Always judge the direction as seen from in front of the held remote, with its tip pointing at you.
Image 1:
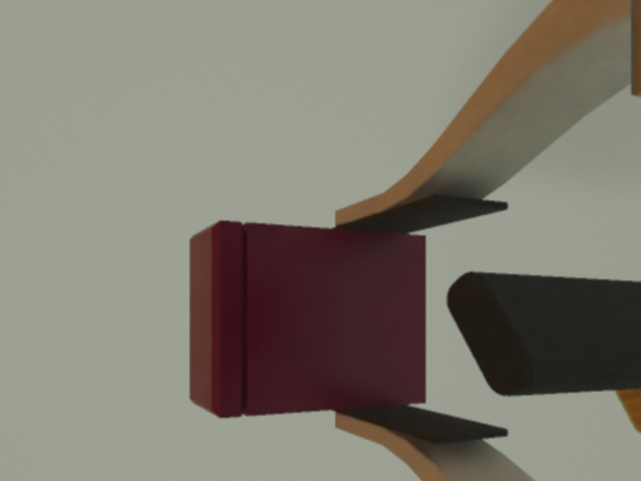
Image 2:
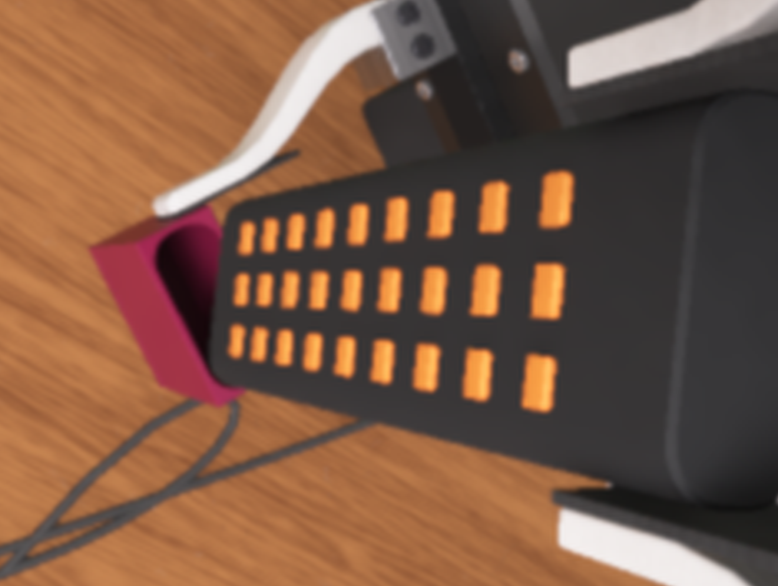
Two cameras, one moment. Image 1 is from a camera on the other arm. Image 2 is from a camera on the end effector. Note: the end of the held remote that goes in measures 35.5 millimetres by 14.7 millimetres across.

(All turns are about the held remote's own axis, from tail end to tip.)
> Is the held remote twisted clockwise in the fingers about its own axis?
no
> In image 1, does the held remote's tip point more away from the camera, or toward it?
toward
